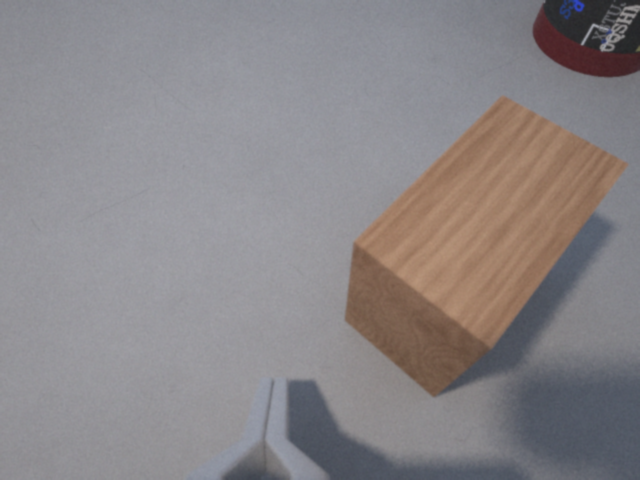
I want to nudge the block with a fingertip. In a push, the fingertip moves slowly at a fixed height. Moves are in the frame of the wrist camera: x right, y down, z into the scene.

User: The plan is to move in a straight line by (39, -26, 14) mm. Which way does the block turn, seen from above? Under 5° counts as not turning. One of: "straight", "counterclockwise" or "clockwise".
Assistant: straight
